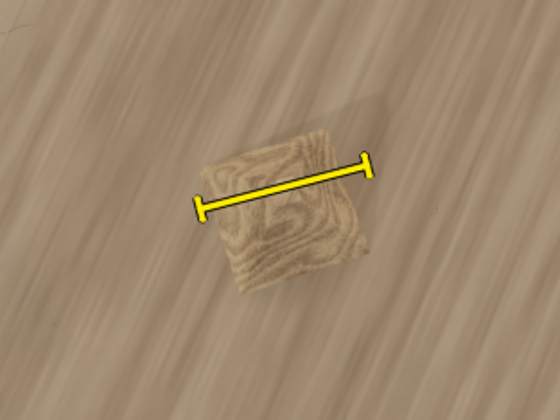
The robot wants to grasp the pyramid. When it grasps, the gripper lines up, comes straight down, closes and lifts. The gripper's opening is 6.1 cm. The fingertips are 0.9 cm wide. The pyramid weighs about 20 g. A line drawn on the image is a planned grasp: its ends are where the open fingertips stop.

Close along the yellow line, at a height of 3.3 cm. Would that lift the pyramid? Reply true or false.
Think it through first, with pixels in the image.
Open fingertips: (200, 209) and (366, 165)
Way in: clear.
Between the pads: nothing. They close 0.2 cm short of it.
Answer: false
